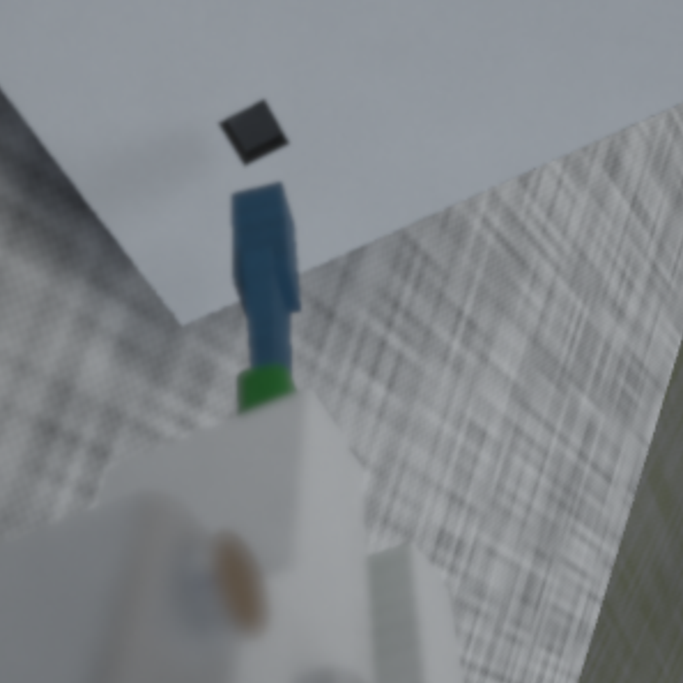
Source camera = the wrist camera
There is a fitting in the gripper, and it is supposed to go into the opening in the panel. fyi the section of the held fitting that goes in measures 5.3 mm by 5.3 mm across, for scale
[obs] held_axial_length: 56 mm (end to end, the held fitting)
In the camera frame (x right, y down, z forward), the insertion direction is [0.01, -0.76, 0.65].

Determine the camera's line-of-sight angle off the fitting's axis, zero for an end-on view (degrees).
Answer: 37.0°

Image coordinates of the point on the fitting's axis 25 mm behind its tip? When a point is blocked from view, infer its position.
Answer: (272, 381)

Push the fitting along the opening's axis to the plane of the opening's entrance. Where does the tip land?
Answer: (266, 128)

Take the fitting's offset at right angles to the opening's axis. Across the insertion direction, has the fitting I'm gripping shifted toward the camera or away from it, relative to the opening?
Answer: It has shifted toward the camera.

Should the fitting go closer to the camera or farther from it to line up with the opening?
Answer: Farther

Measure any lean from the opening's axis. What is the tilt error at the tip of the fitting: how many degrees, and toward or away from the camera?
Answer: 5.2° toward the camera

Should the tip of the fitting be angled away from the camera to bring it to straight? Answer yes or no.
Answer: yes

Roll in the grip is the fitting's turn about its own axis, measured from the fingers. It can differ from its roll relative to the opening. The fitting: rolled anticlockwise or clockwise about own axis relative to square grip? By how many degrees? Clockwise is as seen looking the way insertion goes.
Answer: Clockwise, 14.3°

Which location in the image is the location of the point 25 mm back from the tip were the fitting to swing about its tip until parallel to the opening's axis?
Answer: (256, 362)

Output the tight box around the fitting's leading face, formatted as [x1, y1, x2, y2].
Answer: [235, 181, 289, 227]

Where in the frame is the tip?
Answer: (263, 204)

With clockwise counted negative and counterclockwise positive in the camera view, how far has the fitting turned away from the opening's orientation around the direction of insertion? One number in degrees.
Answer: -14.3°

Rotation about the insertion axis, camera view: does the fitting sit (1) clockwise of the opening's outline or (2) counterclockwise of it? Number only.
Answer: 1

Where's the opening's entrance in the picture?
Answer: (254, 133)

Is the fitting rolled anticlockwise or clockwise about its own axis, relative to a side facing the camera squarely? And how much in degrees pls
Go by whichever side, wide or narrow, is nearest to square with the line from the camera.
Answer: Anticlockwise, 12.6°
